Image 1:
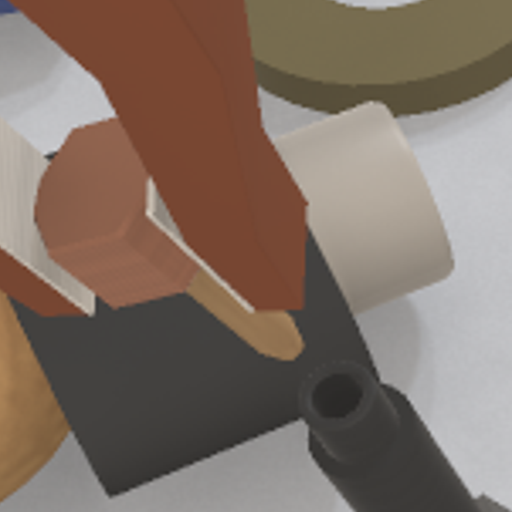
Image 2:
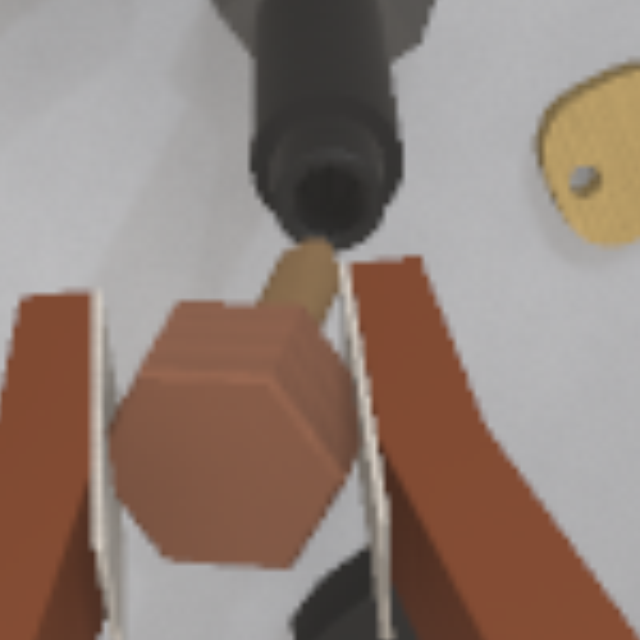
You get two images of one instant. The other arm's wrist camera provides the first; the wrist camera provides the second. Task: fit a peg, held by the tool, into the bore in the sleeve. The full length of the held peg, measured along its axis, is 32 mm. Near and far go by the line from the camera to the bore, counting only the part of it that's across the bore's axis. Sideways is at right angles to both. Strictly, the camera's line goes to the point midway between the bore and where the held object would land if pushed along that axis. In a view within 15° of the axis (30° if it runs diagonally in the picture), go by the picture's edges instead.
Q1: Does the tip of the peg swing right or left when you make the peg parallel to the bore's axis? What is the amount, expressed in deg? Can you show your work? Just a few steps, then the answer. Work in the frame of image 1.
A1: Tip at (291, 348)
30 mm back along its center line: (109, 193)
If it were straight, that would be at (169, 182)
The difference has a component of 54.8 px left
At about 9.98 px/mm, that's 54.8 / 9.98 = 5.5 mm
Its tail end leans asin(5.5 / 30) = 11° that way, so its tip points right
=> Left, 11°
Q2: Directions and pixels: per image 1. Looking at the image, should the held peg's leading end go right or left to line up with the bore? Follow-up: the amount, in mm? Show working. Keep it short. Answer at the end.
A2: Tip at (291, 348), bore at (335, 394)
Gap along the axis ≈ 9.9 mm
Pushed straight in, it lands at (325, 394)
Its miss has a component of 8.3 px left
Scale that way ≈ 8.42 px/mm
Offset = 8.3 / 8.42 = 1.0 mm
=> Right, 1.0 mm
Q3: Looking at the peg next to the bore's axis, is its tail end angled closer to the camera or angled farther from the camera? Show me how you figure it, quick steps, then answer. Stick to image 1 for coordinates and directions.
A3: If it were straight, the peg would be seen about 41° from end-on
It's seen about 49° from end-on
Its tail end leans 49 - 41 = 8° farther from the camera, so its tip points closer to the camera
=> Farther
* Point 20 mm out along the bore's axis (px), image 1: (264, 297)
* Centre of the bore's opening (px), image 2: (329, 203)
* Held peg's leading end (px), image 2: (316, 256)
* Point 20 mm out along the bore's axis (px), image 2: (335, 315)
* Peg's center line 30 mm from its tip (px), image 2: (223, 457)
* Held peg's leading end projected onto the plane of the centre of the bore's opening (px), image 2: (314, 204)
